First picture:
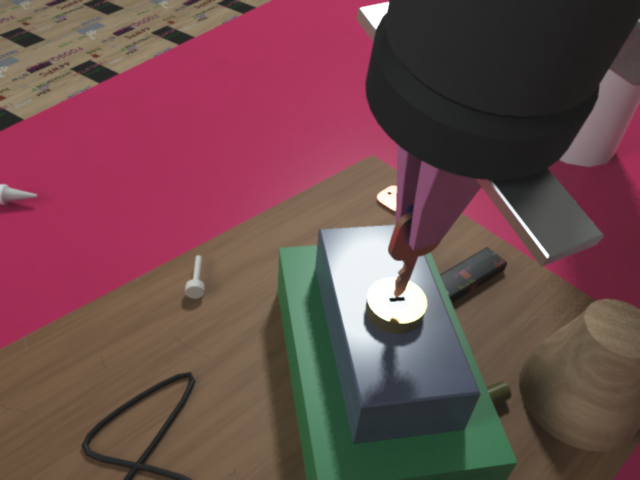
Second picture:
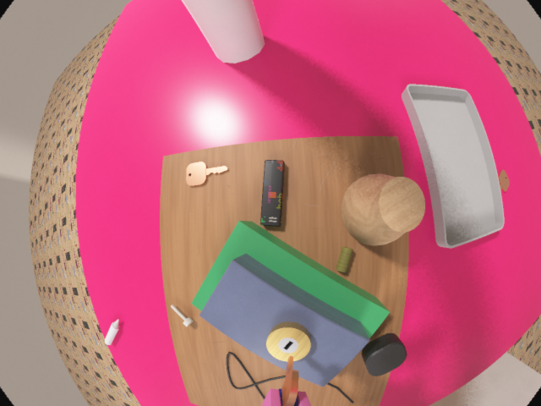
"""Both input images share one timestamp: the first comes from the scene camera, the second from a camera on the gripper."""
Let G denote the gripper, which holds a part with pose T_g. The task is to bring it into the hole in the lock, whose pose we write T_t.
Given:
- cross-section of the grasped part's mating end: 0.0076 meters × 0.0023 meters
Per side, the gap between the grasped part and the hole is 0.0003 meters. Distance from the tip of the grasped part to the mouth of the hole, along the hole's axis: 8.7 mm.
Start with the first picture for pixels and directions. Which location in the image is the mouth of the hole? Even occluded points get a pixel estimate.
(397, 299)
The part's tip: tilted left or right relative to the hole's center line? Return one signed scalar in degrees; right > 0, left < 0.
-5
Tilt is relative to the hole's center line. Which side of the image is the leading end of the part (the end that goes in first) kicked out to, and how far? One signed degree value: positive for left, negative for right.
5°
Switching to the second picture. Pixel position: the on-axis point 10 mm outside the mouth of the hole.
(286, 353)
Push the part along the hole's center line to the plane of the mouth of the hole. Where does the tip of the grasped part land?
(291, 351)
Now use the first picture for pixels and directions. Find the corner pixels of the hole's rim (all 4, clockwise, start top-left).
(388, 297), (404, 296), (405, 300), (390, 302)
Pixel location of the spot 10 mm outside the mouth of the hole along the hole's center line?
(400, 286)
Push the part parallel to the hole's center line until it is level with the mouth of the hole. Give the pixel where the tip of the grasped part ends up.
(393, 306)
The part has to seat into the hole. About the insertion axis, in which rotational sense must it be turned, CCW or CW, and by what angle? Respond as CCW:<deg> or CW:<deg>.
CW:17
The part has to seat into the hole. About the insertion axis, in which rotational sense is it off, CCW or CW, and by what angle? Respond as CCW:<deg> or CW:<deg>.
CCW:17
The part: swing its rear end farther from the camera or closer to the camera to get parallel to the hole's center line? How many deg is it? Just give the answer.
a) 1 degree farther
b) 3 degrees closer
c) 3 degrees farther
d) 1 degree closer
b
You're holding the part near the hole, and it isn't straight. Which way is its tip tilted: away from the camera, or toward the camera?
toward
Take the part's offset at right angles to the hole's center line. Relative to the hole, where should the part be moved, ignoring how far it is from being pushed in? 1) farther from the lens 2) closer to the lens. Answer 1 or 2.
1
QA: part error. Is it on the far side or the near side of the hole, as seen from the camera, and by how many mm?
Near side, 5.3 mm
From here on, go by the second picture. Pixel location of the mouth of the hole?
(288, 345)
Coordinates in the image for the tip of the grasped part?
(290, 358)
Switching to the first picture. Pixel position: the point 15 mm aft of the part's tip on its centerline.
(404, 274)
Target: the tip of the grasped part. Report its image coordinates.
(396, 295)
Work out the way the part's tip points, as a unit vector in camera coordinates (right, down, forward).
[-0.18, 0.74, 0.64]
